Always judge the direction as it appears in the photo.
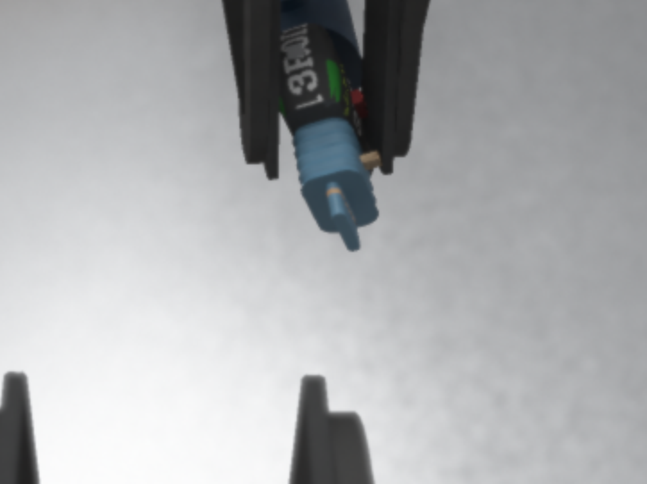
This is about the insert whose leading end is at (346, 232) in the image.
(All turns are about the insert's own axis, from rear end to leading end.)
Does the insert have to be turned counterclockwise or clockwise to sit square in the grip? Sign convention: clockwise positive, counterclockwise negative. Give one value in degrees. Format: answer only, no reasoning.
21
